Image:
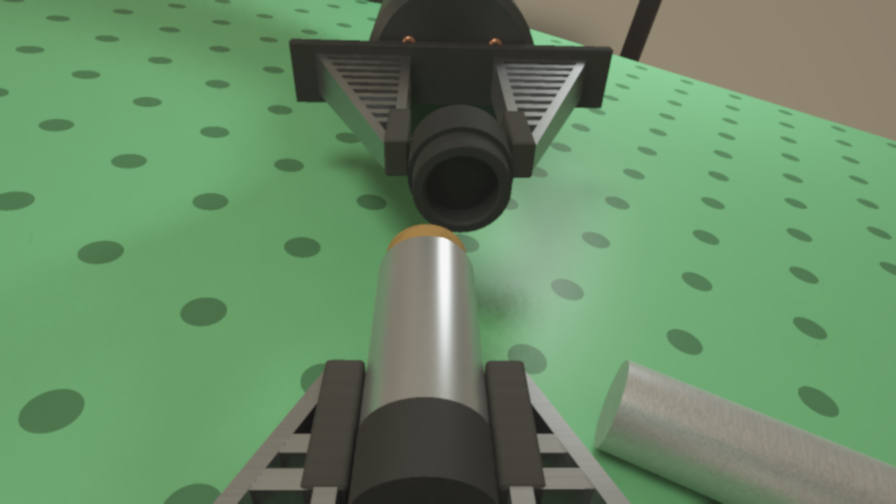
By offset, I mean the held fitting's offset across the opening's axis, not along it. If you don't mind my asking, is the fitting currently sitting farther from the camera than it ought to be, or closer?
farther
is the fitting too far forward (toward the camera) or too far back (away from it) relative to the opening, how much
too far back, 4.6 mm
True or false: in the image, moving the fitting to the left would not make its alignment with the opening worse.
False
